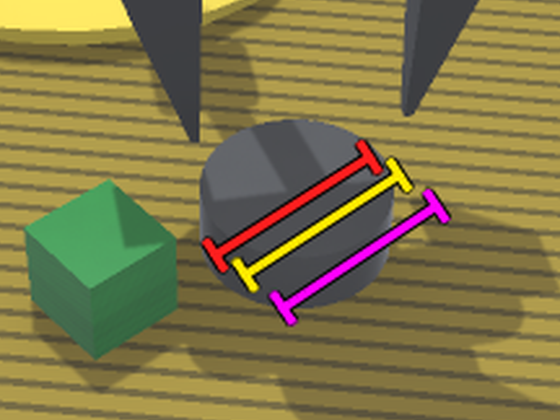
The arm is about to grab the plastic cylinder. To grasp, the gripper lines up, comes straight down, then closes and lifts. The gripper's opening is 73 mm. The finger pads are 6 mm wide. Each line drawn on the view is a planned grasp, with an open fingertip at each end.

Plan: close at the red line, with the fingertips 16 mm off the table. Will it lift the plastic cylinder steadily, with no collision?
Yes
